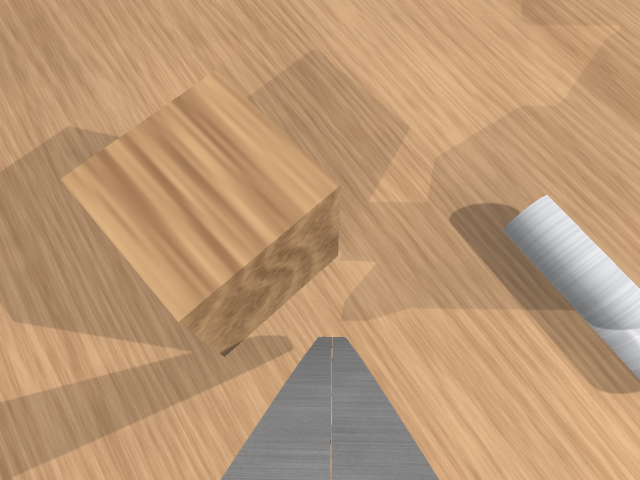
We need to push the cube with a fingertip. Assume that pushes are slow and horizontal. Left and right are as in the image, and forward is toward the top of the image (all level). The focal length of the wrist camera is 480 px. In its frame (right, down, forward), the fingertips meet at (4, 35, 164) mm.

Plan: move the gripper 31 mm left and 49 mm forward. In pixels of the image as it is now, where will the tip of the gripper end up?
(250, 213)

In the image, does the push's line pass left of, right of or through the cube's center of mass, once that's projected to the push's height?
Right of it

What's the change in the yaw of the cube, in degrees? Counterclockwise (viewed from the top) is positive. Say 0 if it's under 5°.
23

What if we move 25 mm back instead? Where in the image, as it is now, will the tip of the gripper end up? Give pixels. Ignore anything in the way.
(332, 420)
